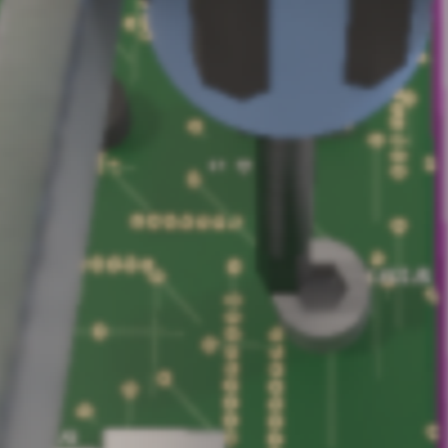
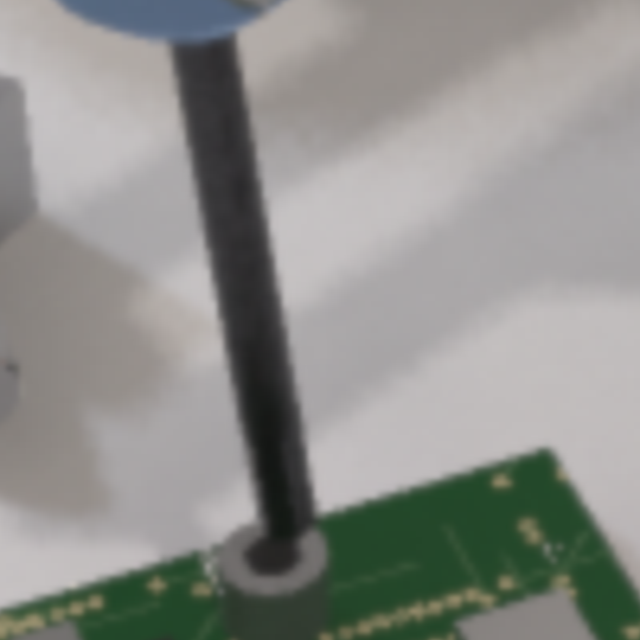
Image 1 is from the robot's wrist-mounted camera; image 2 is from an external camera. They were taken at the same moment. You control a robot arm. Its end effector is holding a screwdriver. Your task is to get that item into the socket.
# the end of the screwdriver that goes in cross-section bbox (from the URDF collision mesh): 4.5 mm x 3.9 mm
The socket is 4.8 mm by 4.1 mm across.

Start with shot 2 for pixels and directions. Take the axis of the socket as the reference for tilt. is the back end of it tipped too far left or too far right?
left

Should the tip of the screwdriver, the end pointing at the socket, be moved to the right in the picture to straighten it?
No

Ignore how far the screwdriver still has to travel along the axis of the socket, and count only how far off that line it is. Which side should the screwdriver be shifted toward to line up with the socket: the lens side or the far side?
the far side

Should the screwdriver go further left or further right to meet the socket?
left
